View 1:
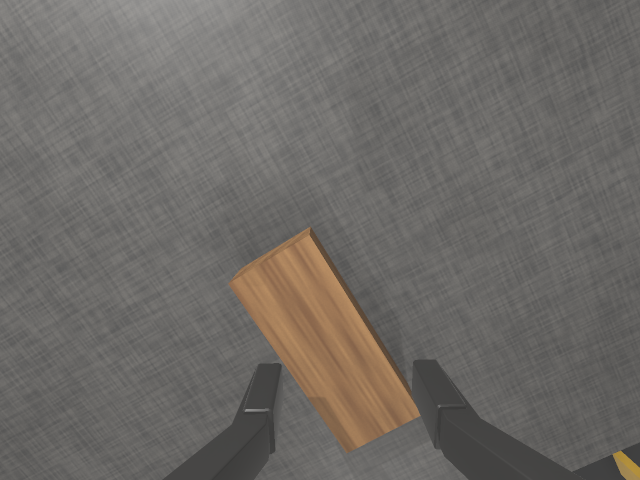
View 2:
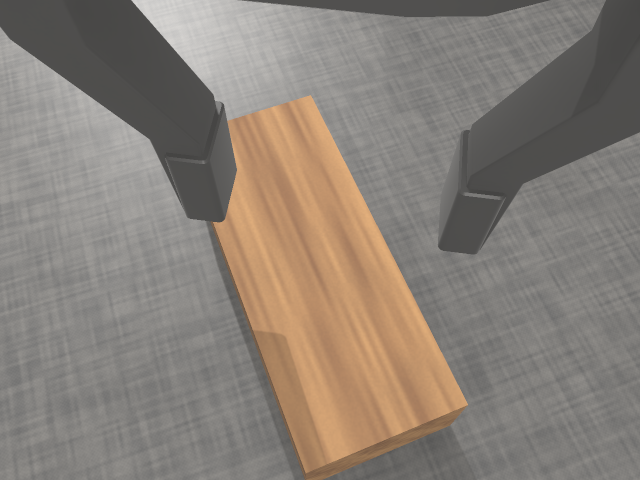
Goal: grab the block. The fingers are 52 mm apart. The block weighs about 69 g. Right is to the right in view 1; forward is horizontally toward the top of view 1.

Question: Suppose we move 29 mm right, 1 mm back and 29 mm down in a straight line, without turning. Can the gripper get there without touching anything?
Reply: No.
